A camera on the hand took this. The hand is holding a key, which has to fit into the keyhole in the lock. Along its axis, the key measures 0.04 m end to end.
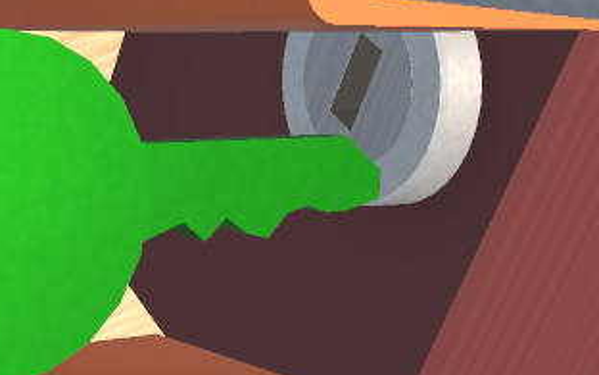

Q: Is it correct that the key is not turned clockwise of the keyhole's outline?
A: Yes
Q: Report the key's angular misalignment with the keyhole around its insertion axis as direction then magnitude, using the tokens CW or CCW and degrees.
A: CCW 30
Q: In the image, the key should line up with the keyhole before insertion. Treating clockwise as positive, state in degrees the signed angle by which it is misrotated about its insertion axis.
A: -30°
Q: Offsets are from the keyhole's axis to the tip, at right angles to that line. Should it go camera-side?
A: No.
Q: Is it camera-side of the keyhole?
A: Yes.
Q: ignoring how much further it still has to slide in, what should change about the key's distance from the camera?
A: make it farther
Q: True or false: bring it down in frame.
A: False
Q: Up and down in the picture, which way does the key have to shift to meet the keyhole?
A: Up
